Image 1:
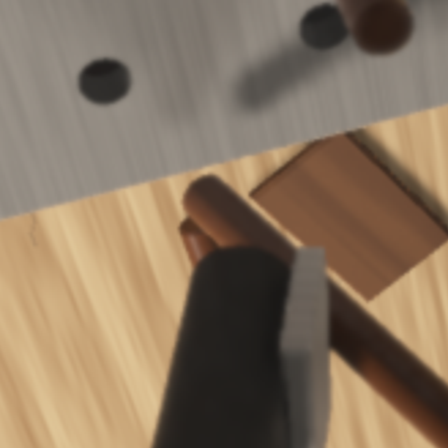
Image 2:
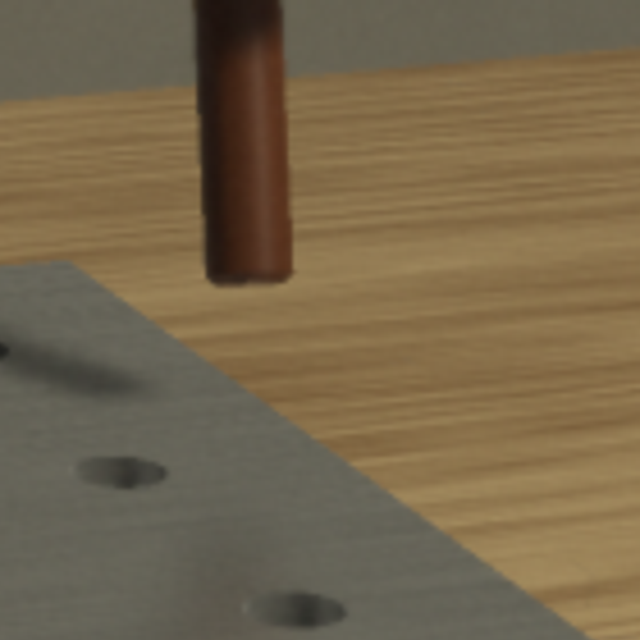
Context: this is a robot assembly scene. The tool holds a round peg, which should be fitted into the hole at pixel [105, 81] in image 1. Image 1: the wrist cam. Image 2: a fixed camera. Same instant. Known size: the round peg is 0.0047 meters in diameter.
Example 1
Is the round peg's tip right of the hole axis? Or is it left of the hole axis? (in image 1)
right
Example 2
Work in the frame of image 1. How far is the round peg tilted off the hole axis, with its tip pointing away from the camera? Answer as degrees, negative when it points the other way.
-4
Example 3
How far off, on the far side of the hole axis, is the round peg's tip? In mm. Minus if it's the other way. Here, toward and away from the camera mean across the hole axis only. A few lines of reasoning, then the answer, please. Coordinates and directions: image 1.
Image 1: tip at (201, 193), hole at (105, 81)
Image 2: tip at (249, 284), hole at (118, 472)
Let g be the gap along the axis, d the offset away from image 1's camera, and s the offset to the right in image 1
s ≈ 5.9 mm
In image 1 it looks 12.1 mm out along the axis: 0.53 g + 0.85 d - 0.03 s = 12.1
In image 2 it looks 10.2 mm out along the axis: 0.95 g + 0.13 d + 0.29 s = 10.2
Solving: g = 7.6 mm, d = 9.7 mm
Final answer: 9.7
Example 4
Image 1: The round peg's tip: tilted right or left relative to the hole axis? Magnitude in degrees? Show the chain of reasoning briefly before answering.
Tip at (201, 193)
30 mm back along its center line: (384, 362)
If it were straight, that would be at (262, 396)
The difference has a component of 128.5 px right
At about 11.9 px/mm, that's 128.5 / 11.9 = 10.8 mm
Its back end leans asin(10.8 / 30) = 21° that way, so its tip points left
Final answer: left, 21 deg
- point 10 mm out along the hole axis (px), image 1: (119, 139)
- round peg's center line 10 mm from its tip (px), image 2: (241, 93)
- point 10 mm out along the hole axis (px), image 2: (127, 286)
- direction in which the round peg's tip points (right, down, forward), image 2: [0.05, 1.00, 0.07]
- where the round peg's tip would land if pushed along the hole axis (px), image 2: (242, 420)
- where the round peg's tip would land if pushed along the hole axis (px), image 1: (188, 149)
